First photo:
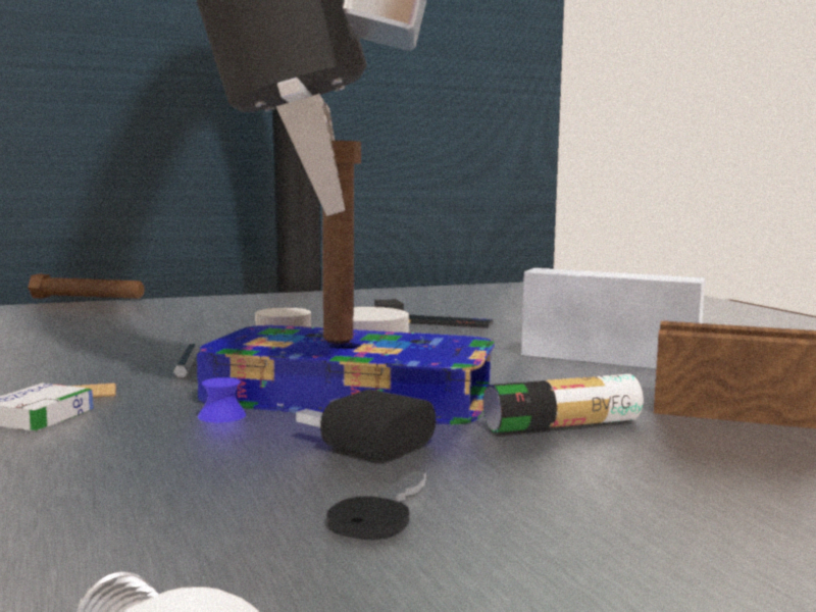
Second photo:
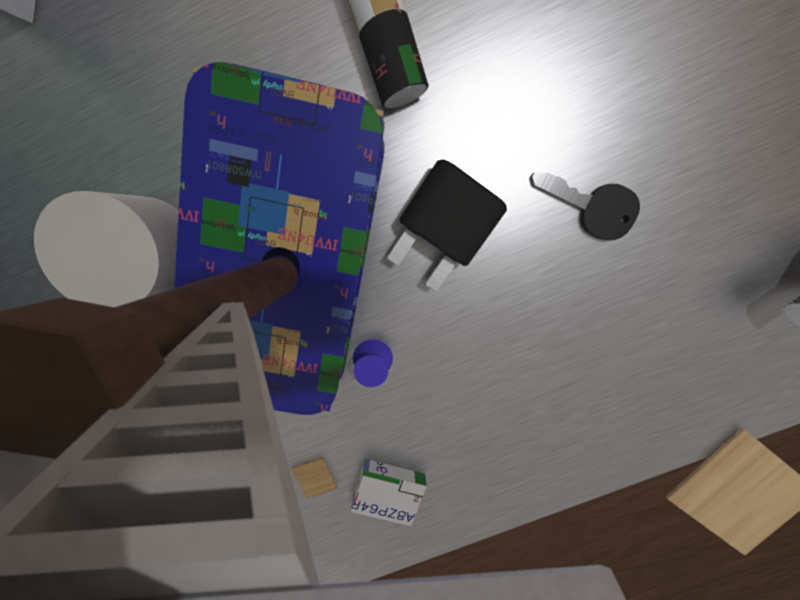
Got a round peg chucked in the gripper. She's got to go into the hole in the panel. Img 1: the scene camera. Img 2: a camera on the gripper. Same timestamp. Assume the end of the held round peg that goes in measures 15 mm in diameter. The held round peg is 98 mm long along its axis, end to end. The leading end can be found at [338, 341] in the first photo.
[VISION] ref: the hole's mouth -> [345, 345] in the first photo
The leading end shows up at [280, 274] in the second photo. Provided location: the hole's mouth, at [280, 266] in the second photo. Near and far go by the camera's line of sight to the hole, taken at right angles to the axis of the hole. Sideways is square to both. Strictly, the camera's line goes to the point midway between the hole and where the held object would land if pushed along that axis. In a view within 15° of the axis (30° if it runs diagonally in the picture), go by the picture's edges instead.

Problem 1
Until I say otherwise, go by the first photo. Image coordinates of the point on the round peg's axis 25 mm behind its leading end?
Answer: [338, 291]

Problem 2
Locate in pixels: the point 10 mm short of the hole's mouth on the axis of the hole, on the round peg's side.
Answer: [345, 325]

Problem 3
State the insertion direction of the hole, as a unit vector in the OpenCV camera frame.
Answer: [-0.01, 0.99, 0.16]

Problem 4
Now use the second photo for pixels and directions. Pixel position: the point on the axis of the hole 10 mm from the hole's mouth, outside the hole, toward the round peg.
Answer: [272, 269]

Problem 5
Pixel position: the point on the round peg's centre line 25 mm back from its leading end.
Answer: [256, 286]

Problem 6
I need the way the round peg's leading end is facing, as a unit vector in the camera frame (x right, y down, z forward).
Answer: [-0.02, -0.23, 0.97]

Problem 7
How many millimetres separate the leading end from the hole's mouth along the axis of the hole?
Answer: 2 mm

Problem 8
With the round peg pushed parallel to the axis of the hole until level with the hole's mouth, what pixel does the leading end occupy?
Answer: [282, 274]

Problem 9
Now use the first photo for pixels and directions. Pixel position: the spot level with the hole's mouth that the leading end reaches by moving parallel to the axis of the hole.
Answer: [338, 345]

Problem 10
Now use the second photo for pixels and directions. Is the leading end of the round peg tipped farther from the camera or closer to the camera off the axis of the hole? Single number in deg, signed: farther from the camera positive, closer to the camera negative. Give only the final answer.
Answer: 0

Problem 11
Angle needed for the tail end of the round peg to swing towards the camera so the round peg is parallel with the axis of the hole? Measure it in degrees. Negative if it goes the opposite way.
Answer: 0

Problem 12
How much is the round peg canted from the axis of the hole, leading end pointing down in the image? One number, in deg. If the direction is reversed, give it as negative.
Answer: 0

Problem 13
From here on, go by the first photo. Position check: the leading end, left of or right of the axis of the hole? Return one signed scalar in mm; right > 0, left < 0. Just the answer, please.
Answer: -3

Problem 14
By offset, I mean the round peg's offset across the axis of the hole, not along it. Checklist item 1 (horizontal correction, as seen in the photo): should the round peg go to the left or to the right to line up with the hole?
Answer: Right
